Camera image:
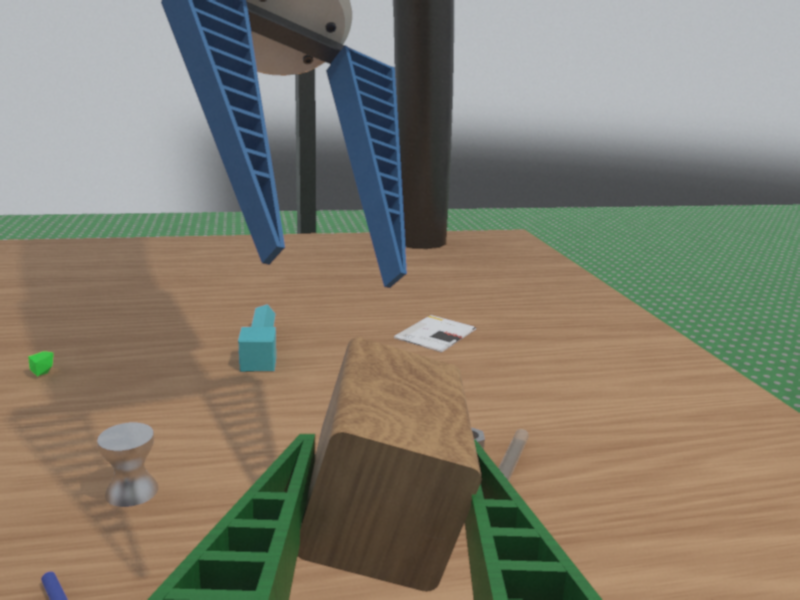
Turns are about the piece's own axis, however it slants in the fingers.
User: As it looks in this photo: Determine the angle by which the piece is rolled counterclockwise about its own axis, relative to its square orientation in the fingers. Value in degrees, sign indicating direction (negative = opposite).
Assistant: -15.4
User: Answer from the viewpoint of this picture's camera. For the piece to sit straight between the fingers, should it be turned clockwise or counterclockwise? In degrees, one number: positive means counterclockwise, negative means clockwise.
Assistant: 15.4
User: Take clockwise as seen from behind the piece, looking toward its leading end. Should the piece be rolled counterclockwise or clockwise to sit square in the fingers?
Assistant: Counterclockwise
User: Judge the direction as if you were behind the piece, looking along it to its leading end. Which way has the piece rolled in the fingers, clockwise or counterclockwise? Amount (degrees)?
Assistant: Clockwise, 15.4°
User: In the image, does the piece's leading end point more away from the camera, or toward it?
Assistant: Away
